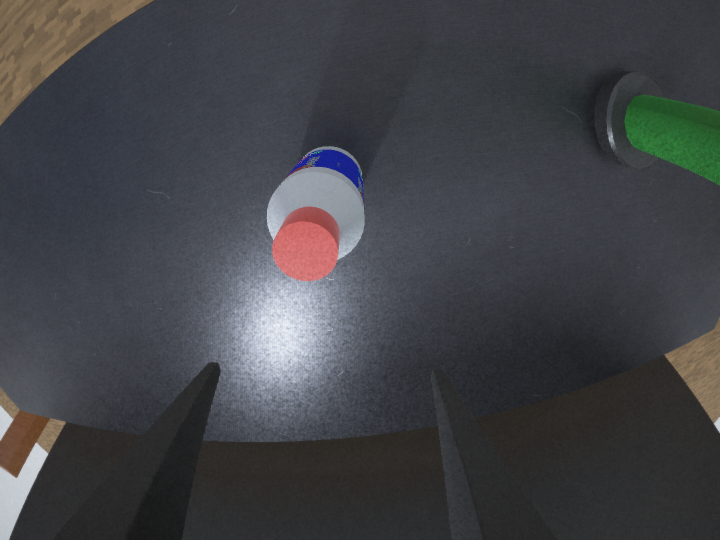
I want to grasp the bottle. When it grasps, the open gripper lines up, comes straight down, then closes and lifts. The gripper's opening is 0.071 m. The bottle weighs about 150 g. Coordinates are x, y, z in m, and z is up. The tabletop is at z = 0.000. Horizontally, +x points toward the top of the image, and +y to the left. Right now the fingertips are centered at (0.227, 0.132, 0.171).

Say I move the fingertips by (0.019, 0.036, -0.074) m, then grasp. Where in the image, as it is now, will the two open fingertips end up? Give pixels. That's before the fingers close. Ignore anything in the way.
(197, 230) and (332, 229)

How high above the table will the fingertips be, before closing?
0.098 m

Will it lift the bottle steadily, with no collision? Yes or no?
No

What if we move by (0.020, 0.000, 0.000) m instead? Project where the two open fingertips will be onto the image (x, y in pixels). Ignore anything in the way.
(202, 320) and (441, 326)

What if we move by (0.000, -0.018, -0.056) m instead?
(296, 279) and (447, 281)

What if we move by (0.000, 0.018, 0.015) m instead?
(159, 393) and (379, 412)

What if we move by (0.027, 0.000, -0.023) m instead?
(222, 263) and (429, 265)
